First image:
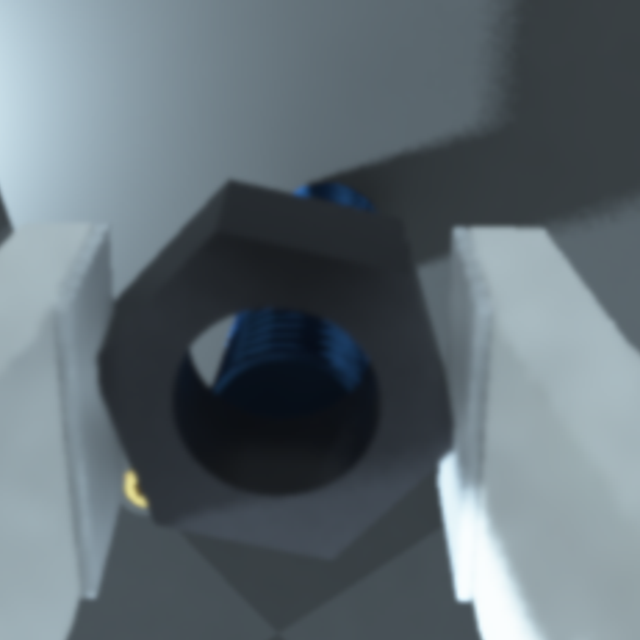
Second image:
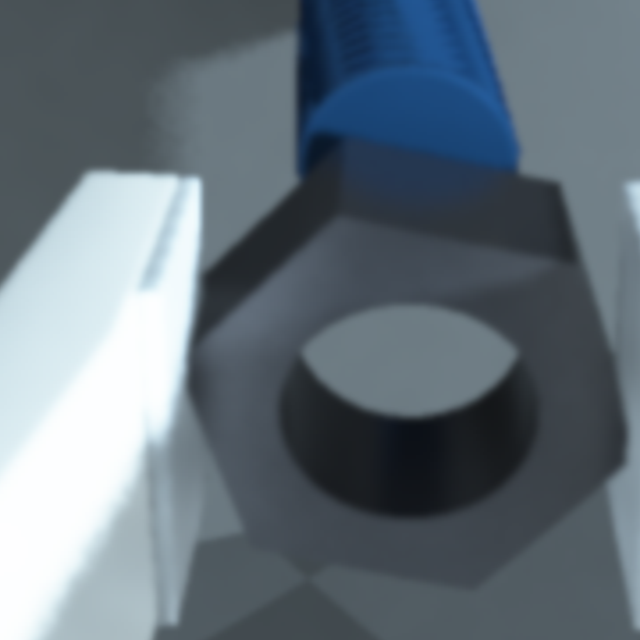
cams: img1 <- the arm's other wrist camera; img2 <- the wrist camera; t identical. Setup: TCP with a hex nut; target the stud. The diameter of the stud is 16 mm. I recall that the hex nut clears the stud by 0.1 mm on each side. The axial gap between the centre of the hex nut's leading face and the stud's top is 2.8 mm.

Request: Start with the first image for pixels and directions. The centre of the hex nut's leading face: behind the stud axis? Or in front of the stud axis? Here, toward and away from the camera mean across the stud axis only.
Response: In front
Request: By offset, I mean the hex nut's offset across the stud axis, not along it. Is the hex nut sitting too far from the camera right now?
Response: No
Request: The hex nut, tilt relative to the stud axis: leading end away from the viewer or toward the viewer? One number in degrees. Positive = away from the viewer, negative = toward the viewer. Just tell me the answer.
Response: -1
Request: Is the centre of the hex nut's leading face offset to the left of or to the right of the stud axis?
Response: Left
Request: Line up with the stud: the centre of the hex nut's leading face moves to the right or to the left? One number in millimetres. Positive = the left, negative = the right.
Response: -2
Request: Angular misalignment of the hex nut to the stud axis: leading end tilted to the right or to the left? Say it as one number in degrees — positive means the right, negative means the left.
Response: -4
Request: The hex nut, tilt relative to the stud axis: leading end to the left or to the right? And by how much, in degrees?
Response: Left, 4°
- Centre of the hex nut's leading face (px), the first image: (281, 335)
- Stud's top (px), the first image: (285, 432)
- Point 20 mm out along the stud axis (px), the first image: (263, 543)
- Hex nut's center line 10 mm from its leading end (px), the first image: (277, 385)
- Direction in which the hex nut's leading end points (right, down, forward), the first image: [-0.10, -0.42, 0.90]
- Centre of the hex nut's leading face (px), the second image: (409, 319)
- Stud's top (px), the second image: (408, 168)
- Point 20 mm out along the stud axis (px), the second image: (427, 306)
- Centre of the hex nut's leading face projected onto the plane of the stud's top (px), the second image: (407, 300)
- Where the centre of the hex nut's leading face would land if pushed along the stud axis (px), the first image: (284, 323)
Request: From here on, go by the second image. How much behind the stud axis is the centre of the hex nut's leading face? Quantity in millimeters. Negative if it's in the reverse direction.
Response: 11
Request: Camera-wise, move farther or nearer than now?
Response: Nearer
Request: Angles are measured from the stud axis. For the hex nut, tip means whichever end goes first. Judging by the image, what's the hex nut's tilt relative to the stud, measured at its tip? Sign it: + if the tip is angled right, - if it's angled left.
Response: 3°
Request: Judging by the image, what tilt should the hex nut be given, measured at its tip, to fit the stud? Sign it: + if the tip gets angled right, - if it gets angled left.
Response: -3°
